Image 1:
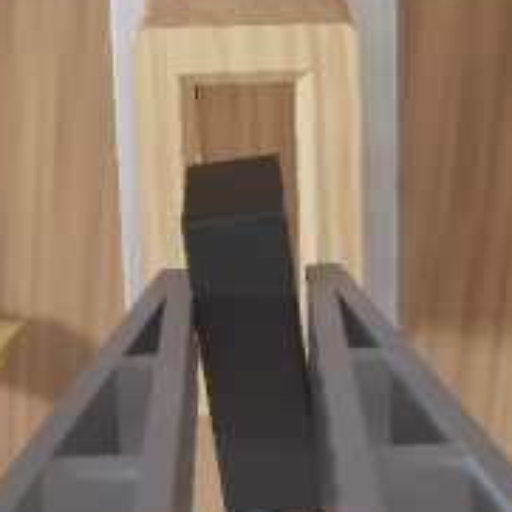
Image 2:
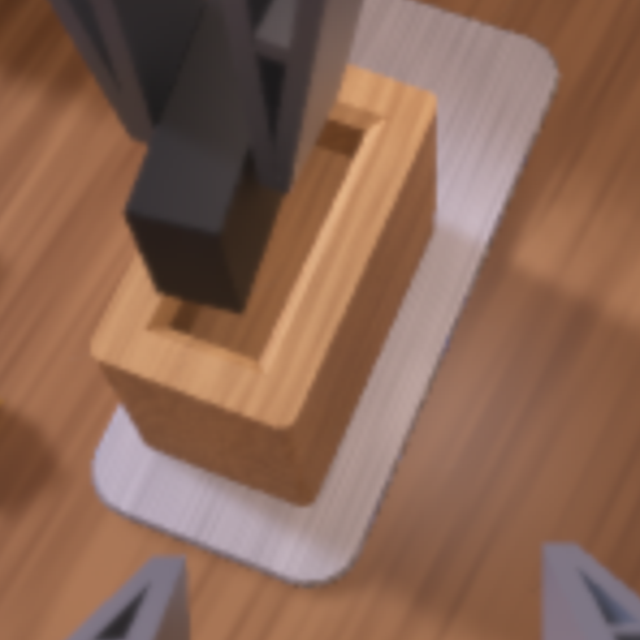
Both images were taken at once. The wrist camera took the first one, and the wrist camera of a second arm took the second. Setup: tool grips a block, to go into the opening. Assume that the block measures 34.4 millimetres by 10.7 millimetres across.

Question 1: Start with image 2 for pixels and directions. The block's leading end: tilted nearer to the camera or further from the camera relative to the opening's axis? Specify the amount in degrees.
0°
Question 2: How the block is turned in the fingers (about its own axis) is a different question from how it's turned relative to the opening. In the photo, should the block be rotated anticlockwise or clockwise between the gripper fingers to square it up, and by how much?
It should be rotated 6° clockwise between the fingers.
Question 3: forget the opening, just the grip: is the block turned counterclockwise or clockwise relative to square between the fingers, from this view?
counterclockwise
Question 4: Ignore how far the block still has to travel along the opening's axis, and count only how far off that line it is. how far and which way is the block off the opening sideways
2 mm left
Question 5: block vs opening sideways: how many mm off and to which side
2 mm, left
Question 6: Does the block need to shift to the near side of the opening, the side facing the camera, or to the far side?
far
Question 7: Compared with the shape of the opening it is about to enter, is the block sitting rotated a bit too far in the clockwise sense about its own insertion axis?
No
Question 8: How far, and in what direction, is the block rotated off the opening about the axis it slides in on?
6 degrees counterclockwise
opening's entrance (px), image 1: x=250, y=225
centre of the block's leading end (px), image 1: x=252, y=296
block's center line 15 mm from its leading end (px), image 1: x=254, y=347
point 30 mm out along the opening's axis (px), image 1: x=253, y=313
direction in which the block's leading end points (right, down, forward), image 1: [-0.03, -0.21, 0.98]
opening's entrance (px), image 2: x=268, y=220
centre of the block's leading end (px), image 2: x=245, y=180
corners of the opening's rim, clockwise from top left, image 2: x=279, y=94, x=366, y=124, x=257, y=356, x=165, y=322
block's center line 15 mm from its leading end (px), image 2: x=230, y=118
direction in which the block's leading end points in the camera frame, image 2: [0.02, 0.37, 0.93]
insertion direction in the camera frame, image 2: [0.02, 0.37, 0.93]
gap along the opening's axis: 17 mm
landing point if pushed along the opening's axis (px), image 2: x=259, y=240
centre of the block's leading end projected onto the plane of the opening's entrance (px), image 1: x=251, y=248
